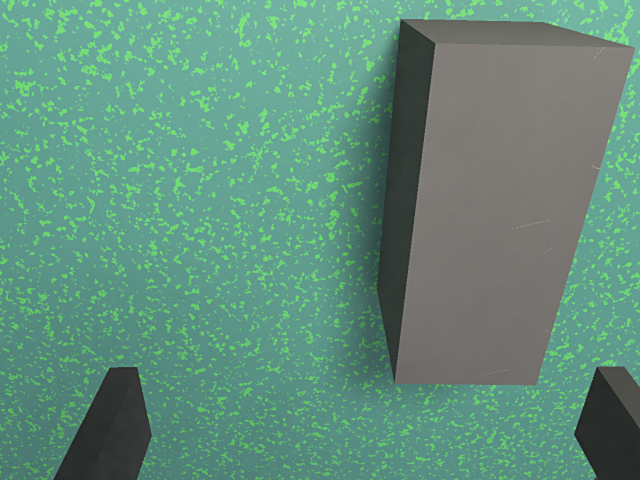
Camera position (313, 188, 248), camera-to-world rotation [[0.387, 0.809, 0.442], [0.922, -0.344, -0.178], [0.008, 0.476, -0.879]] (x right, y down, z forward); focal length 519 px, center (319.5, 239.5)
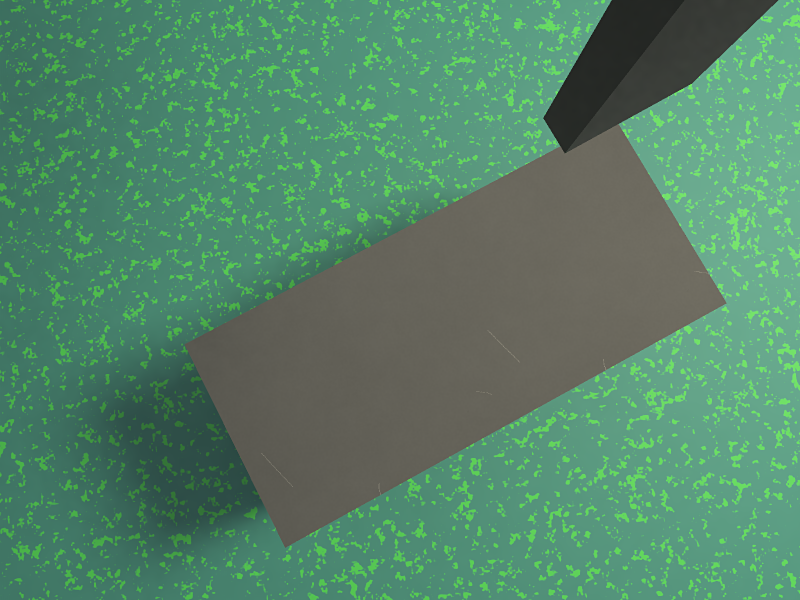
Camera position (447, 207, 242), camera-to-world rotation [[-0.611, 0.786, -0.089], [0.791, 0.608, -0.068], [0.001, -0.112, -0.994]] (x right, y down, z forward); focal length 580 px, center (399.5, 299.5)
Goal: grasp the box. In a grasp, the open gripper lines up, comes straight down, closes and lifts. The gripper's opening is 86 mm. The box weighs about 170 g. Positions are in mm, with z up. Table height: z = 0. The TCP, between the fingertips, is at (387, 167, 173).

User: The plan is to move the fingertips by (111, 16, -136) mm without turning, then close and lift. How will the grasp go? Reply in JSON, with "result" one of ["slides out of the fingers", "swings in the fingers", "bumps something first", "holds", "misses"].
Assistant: {"result": "holds"}
